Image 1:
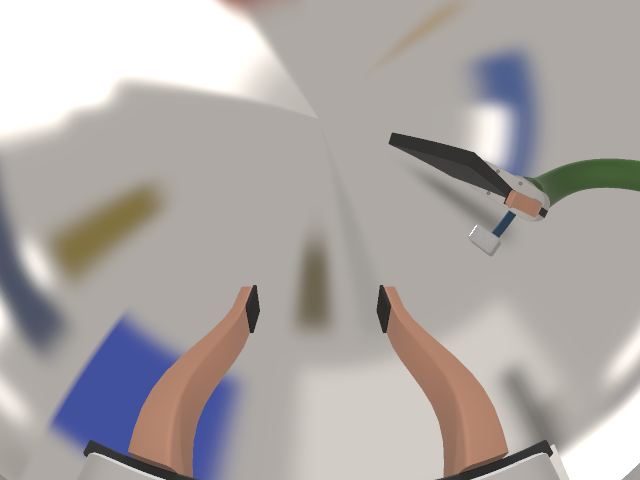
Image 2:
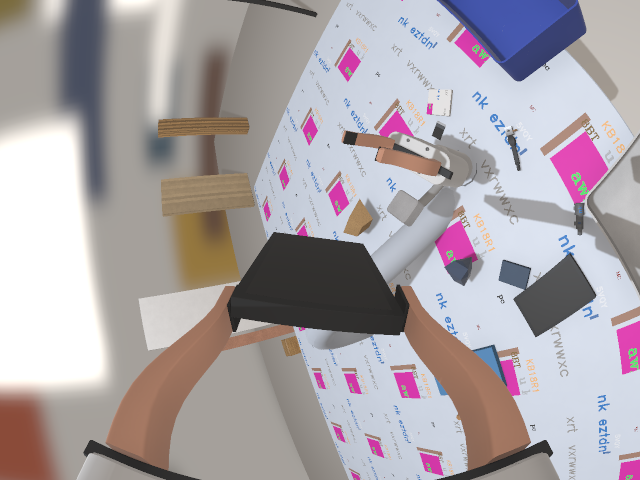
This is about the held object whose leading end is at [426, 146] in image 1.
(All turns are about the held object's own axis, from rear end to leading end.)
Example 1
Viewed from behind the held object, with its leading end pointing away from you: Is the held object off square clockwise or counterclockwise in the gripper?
clockwise
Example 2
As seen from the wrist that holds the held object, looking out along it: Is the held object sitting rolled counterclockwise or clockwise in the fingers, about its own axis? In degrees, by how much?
clockwise, 8 degrees
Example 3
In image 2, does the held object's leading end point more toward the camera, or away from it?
away
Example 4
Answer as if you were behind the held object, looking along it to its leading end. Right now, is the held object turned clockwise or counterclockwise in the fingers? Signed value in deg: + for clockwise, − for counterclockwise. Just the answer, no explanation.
8
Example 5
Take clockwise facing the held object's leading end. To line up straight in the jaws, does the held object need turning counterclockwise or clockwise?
clockwise
